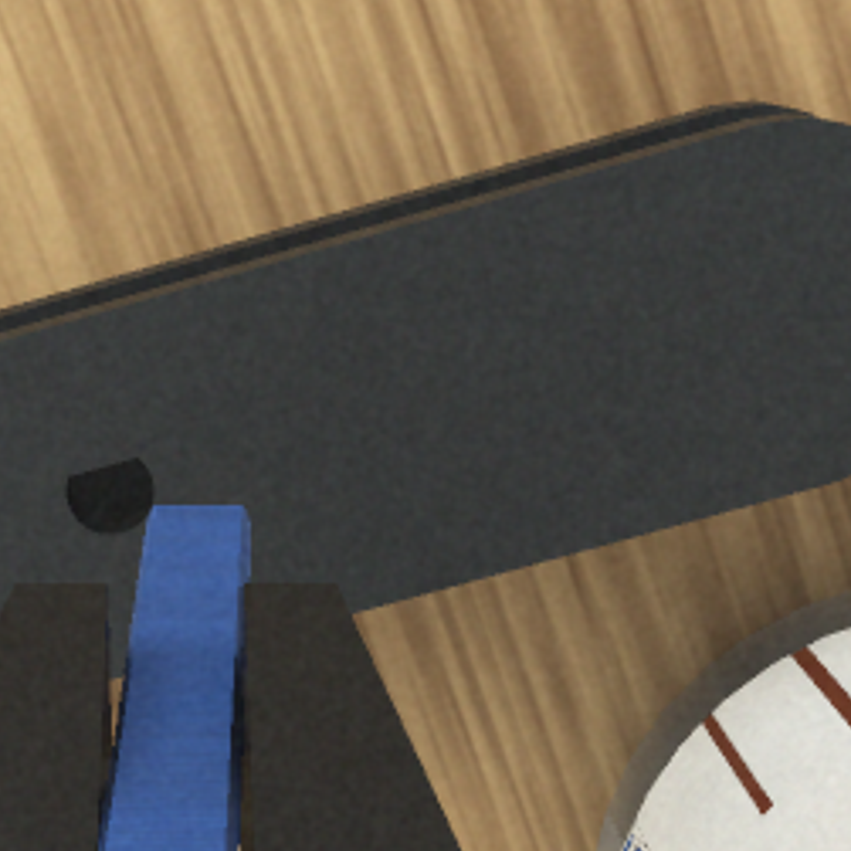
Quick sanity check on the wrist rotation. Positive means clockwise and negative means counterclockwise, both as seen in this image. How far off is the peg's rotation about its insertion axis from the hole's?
16°
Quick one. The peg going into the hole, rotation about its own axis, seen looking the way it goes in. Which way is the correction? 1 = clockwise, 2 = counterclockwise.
2
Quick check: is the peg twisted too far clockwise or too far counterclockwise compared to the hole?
clockwise
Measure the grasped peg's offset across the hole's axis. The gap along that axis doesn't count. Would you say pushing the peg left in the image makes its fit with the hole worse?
No
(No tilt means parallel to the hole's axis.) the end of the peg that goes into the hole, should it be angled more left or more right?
left
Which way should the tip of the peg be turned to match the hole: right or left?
Left
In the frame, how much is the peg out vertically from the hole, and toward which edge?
6.0 mm, toward the top edge
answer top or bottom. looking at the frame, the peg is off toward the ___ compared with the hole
top
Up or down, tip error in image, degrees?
Up 6°
